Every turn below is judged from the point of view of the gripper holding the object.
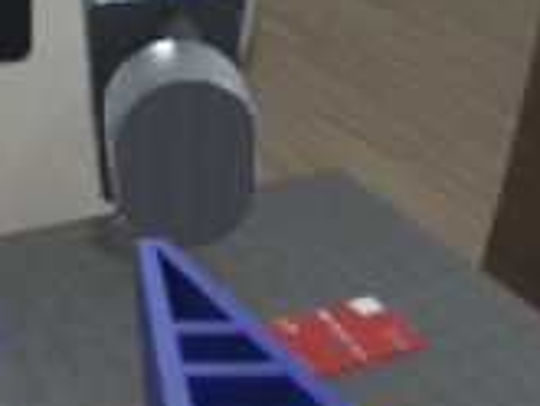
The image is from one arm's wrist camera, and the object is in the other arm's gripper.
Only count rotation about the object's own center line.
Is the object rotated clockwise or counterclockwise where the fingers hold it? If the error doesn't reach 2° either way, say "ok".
Clockwise
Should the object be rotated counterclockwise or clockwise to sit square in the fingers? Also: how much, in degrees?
Counterclockwise, 7°
